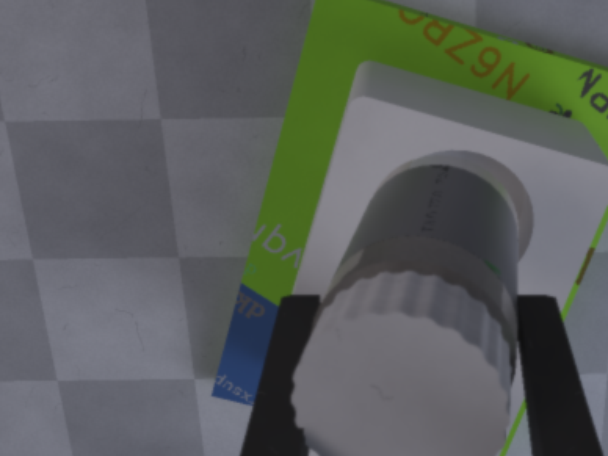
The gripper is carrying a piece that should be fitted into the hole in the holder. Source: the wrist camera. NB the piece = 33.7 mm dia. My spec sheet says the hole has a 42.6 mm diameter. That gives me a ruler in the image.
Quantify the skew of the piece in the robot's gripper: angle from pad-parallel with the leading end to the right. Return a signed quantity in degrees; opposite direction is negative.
8
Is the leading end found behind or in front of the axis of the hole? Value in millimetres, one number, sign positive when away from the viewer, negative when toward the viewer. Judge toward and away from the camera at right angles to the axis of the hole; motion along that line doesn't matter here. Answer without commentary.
-15.4
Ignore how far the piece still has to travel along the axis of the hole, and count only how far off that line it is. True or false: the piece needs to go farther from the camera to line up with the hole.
True
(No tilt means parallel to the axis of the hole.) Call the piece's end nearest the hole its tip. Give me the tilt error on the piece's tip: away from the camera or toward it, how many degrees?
Away from the camera, 3°
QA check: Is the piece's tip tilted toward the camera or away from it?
The tip is tilted 3° away from the camera.
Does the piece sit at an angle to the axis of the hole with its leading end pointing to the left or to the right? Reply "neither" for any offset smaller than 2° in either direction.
right
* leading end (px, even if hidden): (442, 222)
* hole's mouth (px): (454, 224)
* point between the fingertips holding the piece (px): (418, 304)
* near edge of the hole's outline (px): (445, 150)
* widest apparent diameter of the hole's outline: 159 px
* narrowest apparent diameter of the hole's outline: 142 px
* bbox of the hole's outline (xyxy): [374, 150, 533, 292]
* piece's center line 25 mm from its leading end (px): (429, 276)
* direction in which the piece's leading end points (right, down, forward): [0.15, -0.30, 0.94]
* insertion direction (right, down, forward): [0.00, -0.34, 0.94]
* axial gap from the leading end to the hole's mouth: 28.6 mm
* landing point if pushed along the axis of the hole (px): (437, 172)
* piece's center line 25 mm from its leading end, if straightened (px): (448, 281)
